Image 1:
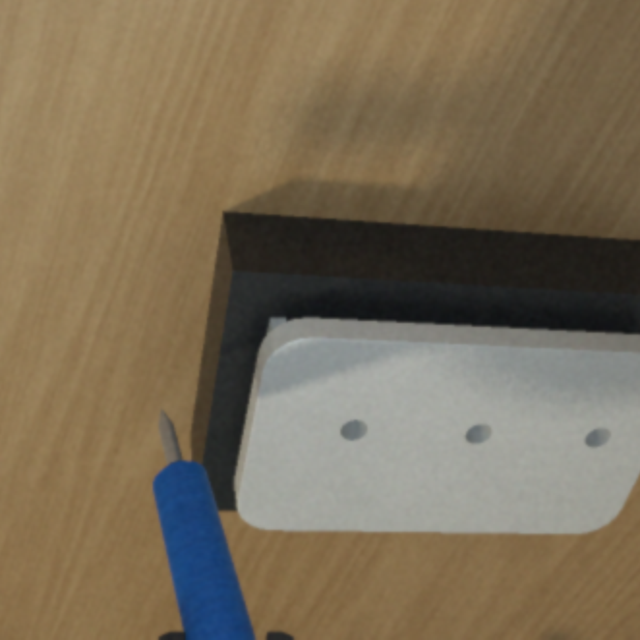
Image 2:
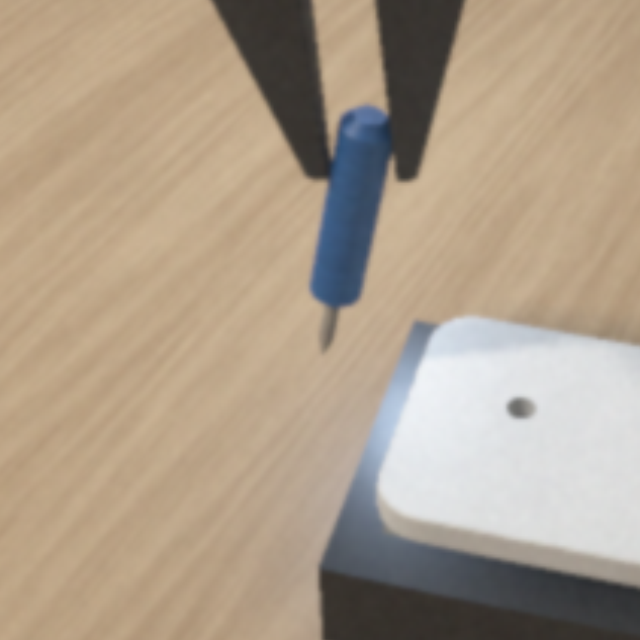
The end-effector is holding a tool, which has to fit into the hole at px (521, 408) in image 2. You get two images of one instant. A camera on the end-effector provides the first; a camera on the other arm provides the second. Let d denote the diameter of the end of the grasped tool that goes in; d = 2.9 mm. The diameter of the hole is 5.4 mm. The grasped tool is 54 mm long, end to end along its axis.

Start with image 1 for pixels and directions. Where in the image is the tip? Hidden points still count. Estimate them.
(161, 409)

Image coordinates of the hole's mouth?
(354, 430)

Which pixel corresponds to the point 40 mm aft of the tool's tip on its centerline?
(215, 618)

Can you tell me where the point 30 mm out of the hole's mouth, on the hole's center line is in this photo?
(398, 574)

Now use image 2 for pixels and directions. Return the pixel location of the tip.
(322, 354)

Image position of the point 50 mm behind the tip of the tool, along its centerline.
(366, 133)

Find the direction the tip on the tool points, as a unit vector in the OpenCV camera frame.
[-0.15, 0.70, 0.70]

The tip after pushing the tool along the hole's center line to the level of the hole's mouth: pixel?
(322, 355)

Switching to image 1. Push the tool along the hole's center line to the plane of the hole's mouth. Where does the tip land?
(161, 409)

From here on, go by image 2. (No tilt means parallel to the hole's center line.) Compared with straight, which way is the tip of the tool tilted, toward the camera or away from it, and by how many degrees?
Away from the camera, 2°

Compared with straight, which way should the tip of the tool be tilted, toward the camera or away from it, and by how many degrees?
Toward the camera, 2°

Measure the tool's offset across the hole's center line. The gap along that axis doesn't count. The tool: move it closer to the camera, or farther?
Closer

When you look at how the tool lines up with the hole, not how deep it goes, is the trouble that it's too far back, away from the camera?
Yes

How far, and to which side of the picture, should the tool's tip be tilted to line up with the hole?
10° to the right

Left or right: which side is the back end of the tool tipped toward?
Right
